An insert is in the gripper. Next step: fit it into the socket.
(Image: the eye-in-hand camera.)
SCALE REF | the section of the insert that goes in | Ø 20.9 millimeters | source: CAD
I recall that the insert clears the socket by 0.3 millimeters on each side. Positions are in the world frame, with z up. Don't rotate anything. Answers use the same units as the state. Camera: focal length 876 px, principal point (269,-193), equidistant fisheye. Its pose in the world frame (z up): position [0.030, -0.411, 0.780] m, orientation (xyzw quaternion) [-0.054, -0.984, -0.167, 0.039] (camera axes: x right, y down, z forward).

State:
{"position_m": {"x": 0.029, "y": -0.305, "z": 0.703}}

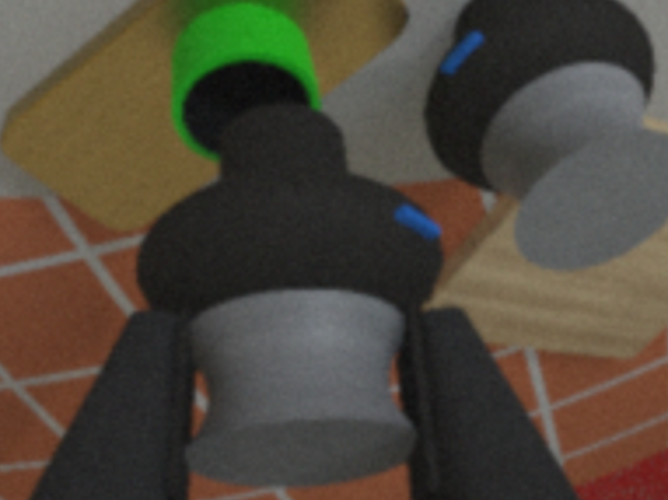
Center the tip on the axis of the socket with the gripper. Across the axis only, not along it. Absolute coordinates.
{"x": 0.034, "y": -0.305, "z": 0.703}
